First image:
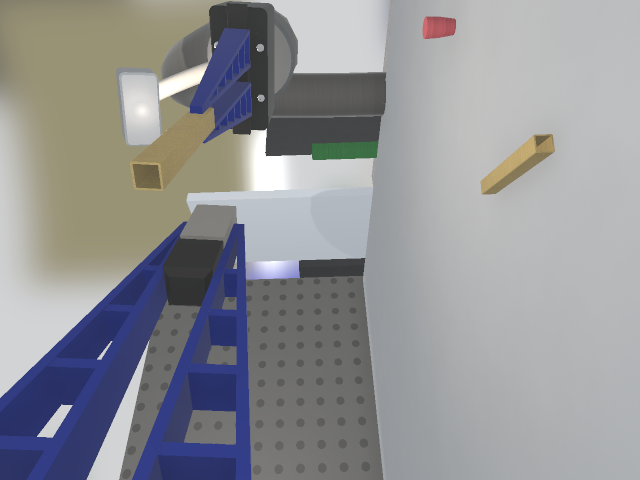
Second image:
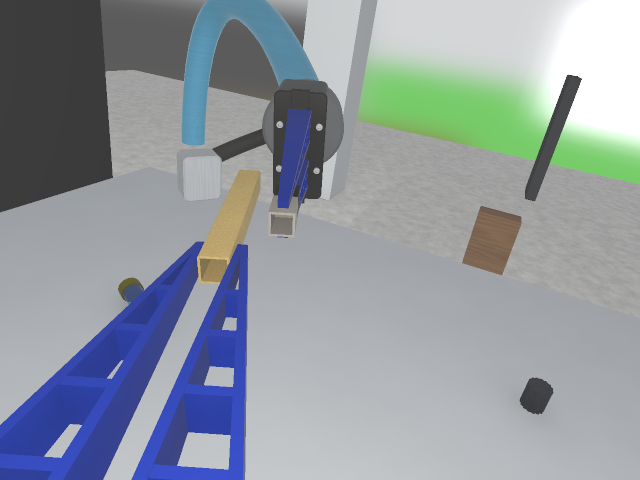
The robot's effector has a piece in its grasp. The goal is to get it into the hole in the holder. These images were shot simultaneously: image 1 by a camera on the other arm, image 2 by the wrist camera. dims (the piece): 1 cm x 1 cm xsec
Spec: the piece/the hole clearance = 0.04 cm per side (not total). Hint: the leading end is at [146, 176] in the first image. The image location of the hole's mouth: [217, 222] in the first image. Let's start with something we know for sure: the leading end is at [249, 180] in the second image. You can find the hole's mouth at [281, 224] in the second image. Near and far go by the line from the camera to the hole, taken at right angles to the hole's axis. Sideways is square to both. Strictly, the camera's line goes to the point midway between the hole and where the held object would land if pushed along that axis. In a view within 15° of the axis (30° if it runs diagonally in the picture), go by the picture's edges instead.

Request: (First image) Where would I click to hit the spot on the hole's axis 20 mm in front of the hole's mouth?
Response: [228, 197]
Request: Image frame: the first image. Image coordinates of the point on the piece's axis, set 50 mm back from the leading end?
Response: [188, 133]
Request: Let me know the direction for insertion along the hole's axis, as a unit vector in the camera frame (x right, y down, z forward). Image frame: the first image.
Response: [-0.01, 0.50, -0.86]
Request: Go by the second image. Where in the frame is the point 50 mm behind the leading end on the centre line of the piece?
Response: [230, 229]
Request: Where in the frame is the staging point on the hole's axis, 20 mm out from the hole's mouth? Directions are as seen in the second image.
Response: [277, 244]
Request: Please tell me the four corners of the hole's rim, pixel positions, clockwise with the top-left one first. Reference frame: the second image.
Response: [270, 214], [292, 215], [292, 235], [270, 233]
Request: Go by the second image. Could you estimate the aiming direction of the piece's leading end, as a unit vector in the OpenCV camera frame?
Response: [0.01, -0.48, 0.88]
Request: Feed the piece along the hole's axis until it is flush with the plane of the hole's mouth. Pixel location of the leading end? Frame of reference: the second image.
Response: [250, 179]
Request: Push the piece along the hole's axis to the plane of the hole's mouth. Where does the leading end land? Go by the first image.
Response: [145, 178]
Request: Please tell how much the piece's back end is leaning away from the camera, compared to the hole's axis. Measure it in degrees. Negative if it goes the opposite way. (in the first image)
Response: 1
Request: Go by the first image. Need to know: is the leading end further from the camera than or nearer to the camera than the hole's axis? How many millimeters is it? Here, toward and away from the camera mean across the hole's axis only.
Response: Nearer, 0.3 mm
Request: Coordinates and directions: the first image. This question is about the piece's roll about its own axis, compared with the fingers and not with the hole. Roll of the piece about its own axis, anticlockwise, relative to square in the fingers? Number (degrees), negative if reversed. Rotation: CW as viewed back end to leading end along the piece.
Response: 0
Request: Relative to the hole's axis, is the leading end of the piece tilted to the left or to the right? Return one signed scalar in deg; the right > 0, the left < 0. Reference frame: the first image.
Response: -1
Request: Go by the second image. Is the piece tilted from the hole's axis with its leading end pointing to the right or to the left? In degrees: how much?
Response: Left, 1 degree
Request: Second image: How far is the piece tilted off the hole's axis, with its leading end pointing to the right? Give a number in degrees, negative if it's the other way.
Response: -1
